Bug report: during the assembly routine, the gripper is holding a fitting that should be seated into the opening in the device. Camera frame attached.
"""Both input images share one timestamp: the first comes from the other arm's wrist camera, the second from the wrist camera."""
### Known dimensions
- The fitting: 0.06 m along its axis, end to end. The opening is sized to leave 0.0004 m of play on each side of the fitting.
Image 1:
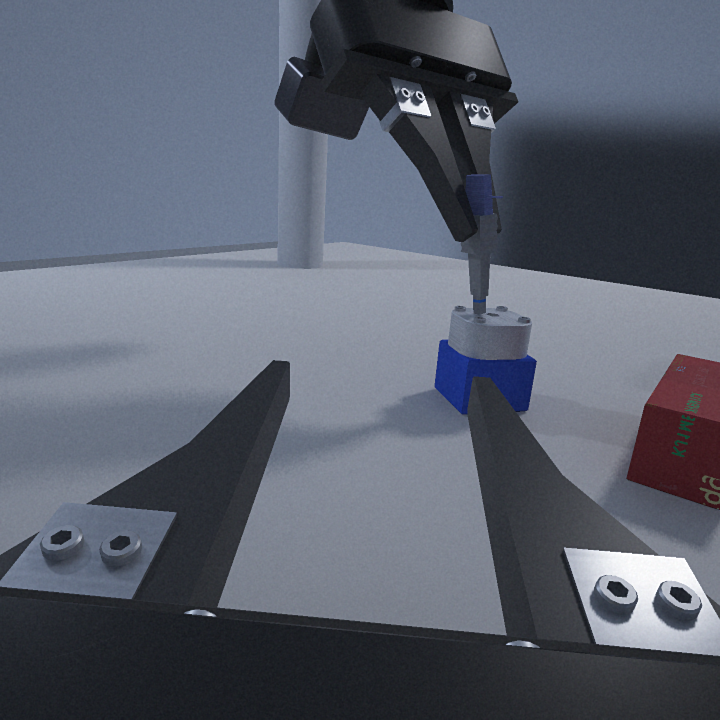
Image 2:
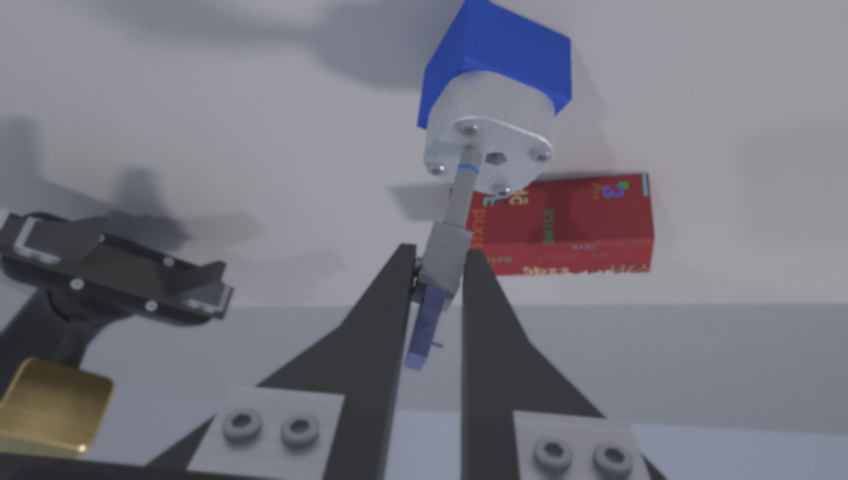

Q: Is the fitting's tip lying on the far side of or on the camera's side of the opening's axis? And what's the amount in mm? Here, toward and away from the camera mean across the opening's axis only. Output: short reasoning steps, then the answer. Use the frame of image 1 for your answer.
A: Image 1: tip at (479,312), opening at (492,314)
Image 2: tip at (472,154), opening at (495,158)
Let g be the gap along the axis, d the offset away from image 1's camera, and s the offset to the right in image 1
s ≈ -6.0 mm
In image 1 it looks 0.2 mm out along the axis: 0.98 g + 0.22 d = 0.2
In image 2 it looks -6.4 mm across the axis (right is positive): 0.83 d + 0.56 s = -6.4
Solving: g = 1.0 mm, d = -3.7 mm
Answer: Camera's side, 3.7 mm

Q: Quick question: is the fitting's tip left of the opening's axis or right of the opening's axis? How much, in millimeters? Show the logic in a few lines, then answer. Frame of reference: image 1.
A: Tip at (479,312), opening at (492,314)
Gap along the axis ≈ 1.0 mm
Pushed straight in, it lands at (479,314)
Its miss has a component of 13.4 px left
Scale that way ≈ 2.22 px/mm
Offset = 13.4 / 2.22 = 6.0 mm
Answer: Left, 6.0 mm

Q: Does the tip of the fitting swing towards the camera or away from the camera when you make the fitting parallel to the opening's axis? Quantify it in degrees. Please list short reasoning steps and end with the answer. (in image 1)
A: If it were straight, the fitting would be seen about 78° from end-on
It's seen about 73° from end-on
Its rear end leans 78 - 73 = 5° towards the camera, so its tip points away from the camera
Answer: Towards, 5°

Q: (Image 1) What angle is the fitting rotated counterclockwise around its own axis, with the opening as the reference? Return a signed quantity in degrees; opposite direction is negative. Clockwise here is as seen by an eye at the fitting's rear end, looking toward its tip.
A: 14

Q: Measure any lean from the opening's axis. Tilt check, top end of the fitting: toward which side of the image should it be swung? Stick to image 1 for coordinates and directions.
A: Right

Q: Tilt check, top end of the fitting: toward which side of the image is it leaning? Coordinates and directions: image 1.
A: Left
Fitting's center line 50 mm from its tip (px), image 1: (478,199)
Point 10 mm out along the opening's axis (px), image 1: (495,293)
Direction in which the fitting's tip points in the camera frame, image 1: [0.09, 0.93, 0.36]
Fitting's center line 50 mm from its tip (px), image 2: (426,320)
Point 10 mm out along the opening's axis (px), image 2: (494,189)
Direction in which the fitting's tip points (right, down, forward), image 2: [0.25, -0.83, 0.49]
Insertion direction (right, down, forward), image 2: [0.11, -0.88, 0.46]
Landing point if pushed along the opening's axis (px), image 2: (472,151)

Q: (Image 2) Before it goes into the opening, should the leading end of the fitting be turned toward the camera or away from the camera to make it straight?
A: toward

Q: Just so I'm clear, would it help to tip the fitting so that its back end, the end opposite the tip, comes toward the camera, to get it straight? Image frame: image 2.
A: No

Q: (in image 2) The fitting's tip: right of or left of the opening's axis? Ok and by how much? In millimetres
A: Left, 6.5 mm

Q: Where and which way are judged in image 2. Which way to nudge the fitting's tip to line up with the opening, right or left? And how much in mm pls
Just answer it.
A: Right, 6.5 mm
